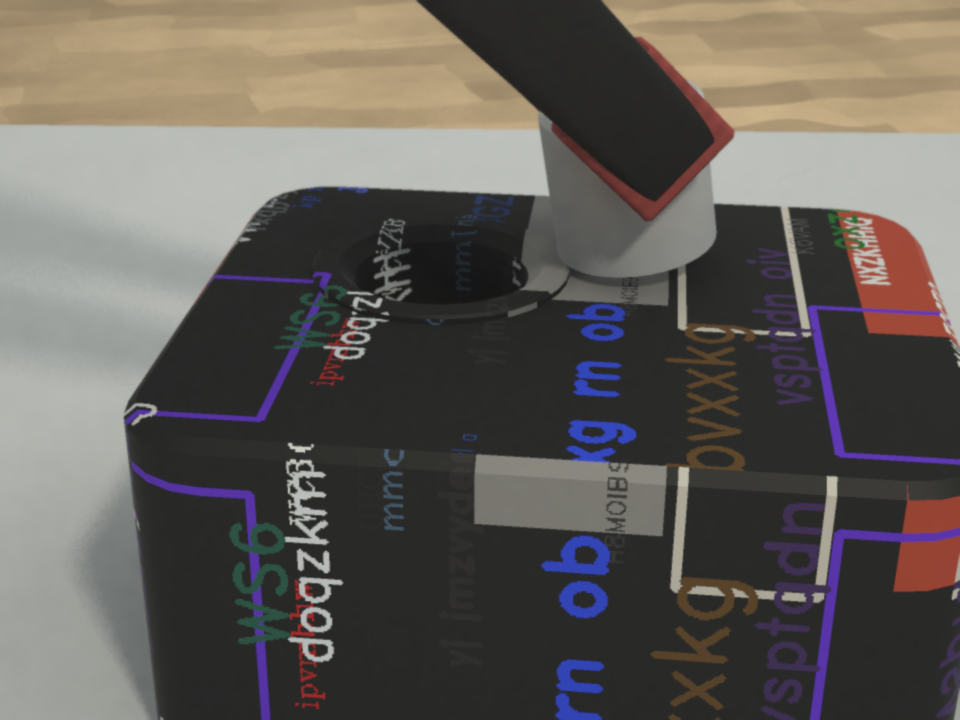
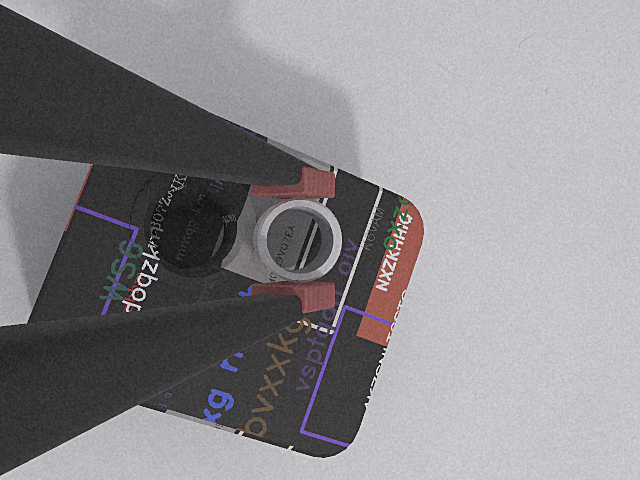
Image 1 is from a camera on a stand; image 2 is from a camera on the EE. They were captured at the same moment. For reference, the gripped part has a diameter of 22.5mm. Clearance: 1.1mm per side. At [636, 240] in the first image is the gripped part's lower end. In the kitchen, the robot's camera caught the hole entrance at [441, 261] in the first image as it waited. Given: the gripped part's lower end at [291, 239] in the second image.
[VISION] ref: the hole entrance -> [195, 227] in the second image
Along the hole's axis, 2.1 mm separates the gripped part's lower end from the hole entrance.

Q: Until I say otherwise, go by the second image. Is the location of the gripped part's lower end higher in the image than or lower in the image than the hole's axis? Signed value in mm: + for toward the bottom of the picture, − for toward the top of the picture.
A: +3.4

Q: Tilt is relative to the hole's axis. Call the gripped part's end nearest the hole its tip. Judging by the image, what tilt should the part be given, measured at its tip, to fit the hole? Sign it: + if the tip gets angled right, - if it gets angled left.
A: -9.8°

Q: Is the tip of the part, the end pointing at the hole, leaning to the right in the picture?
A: Yes

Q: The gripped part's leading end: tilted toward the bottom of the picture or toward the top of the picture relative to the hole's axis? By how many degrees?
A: up, 0.7 degrees

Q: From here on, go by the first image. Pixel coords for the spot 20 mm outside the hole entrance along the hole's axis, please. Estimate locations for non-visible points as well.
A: [440, 124]

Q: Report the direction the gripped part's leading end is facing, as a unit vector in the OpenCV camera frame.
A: [0.16, 0.86, 0.49]

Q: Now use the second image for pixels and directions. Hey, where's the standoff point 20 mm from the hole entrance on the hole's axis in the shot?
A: [207, 225]

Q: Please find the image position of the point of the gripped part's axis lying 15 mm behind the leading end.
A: [297, 239]

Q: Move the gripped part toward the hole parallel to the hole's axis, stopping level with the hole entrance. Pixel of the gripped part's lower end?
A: [289, 239]

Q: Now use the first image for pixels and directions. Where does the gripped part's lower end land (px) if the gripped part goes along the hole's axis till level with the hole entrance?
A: [635, 253]

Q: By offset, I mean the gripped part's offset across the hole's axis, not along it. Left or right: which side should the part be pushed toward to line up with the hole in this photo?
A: left
